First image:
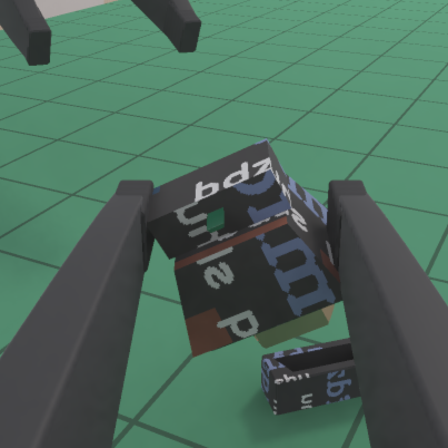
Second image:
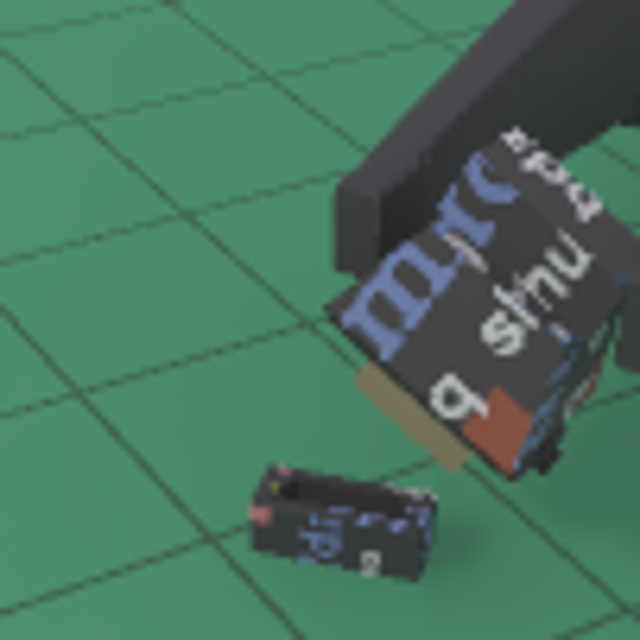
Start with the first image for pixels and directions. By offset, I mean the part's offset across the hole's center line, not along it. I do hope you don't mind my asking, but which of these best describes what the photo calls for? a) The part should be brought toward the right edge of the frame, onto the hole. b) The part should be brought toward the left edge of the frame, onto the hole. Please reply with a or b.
a

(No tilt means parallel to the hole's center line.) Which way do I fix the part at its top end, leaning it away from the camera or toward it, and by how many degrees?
Away from the camera, 10°

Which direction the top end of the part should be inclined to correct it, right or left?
It should be inclined to the right.

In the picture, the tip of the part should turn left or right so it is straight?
left

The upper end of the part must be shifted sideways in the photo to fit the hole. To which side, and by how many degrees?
Right, 25°

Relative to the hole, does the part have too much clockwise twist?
Yes.

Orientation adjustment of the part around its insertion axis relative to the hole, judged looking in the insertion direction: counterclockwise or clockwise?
counterclockwise

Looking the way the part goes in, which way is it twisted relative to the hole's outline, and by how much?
Clockwise, 17°

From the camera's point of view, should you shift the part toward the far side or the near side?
The far side

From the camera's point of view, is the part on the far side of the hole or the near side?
The near side

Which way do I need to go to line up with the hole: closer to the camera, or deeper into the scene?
Deeper into the scene.
